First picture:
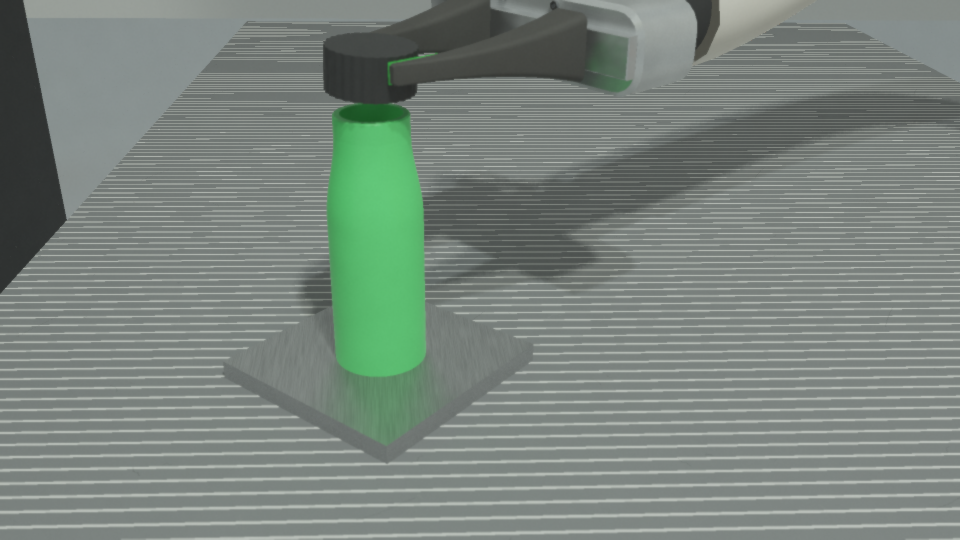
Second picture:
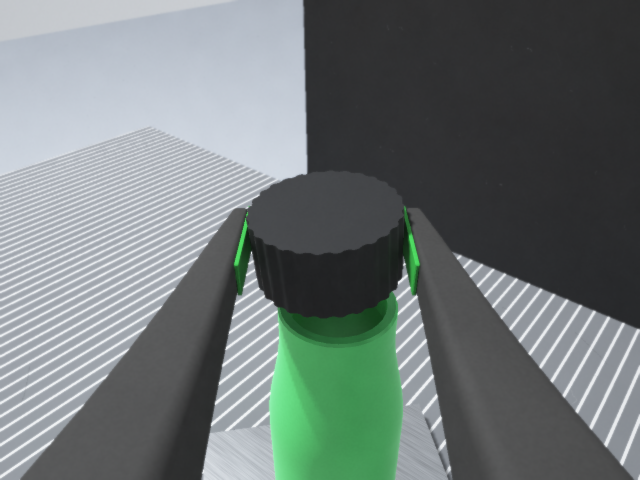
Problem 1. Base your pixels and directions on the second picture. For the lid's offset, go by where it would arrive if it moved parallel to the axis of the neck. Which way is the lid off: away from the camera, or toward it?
away
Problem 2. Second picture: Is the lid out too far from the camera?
Yes
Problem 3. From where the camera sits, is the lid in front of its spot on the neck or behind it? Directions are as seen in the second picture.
behind
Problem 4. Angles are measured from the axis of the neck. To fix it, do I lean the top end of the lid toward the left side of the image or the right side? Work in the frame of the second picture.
Right side
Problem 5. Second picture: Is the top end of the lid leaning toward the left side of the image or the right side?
Left side
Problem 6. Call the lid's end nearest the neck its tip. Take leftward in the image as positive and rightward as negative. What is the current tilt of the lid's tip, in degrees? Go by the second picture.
-4°
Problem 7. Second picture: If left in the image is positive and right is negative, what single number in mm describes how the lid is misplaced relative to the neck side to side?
+2.4 mm
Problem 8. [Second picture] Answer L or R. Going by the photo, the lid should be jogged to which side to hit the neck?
R
